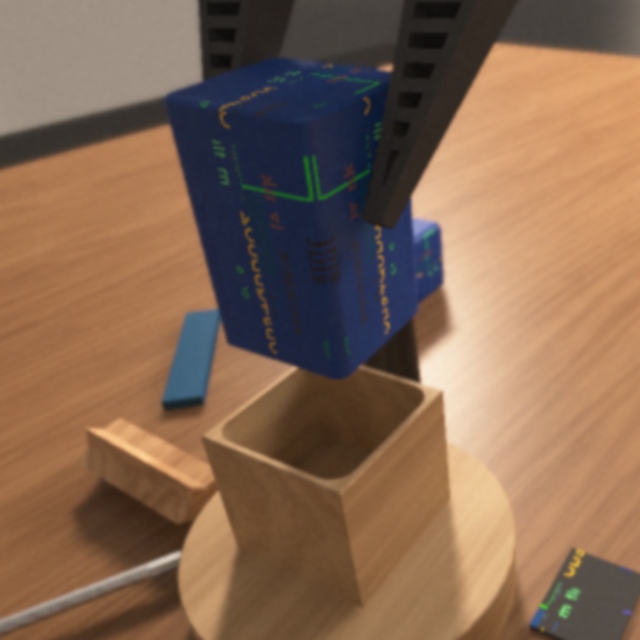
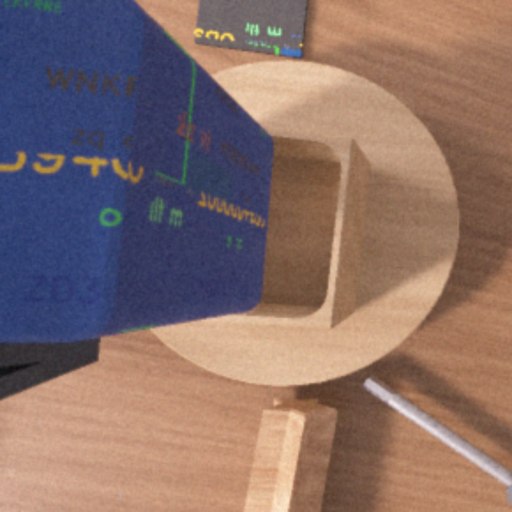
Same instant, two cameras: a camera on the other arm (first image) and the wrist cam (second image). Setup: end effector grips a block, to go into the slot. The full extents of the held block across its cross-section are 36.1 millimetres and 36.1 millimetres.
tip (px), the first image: (325, 326)
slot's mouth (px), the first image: (325, 412)
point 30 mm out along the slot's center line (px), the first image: (306, 313)
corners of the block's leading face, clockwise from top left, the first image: (224, 343), (311, 280), (419, 309), (342, 382)
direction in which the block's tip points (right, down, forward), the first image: [0.01, 0.80, 0.60]
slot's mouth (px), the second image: (238, 222)
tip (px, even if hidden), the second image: (164, 214)
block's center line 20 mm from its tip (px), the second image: (110, 199)
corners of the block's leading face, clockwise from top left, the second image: (67, 114), (272, 132), (257, 309), (44, 304)
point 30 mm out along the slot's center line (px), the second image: (184, 213)
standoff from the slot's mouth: 23.3 mm
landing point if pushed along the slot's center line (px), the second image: (210, 221)
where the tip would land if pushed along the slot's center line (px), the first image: (338, 400)

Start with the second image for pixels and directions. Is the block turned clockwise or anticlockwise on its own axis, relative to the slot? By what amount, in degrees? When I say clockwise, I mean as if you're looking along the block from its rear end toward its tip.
2.6° anticlockwise

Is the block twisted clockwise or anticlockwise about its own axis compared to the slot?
anticlockwise

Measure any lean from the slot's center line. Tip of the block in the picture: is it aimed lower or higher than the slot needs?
lower

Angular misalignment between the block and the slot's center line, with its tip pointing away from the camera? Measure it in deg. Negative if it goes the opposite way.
0.9

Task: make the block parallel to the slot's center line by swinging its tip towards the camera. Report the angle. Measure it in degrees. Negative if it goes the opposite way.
0.9

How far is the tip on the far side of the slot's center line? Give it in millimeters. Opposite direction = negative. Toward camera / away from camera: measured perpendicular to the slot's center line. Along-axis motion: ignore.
5.8

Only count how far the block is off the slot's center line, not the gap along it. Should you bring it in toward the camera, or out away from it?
In toward the camera

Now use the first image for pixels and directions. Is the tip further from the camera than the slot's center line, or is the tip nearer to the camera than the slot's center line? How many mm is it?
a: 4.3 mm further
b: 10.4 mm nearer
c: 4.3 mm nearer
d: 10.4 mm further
a

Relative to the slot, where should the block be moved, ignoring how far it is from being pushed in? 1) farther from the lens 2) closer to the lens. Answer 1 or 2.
2
